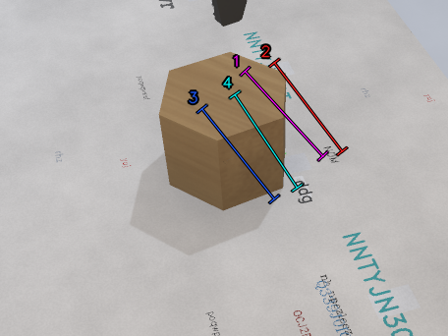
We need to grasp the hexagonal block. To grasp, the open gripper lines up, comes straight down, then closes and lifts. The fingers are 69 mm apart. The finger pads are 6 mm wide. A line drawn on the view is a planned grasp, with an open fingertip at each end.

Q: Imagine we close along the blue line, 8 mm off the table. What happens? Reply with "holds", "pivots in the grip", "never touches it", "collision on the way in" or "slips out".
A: holds
